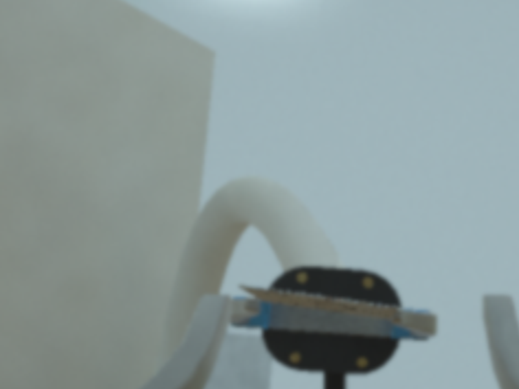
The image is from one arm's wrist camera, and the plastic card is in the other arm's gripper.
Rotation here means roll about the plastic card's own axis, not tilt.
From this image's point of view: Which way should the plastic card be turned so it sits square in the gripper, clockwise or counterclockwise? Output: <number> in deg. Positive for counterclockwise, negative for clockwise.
4
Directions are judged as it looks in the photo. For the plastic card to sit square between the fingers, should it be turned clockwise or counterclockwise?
counterclockwise
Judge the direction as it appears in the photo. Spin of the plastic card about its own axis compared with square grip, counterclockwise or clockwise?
clockwise
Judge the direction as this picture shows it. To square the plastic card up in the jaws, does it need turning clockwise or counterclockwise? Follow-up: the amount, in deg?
4° counterclockwise
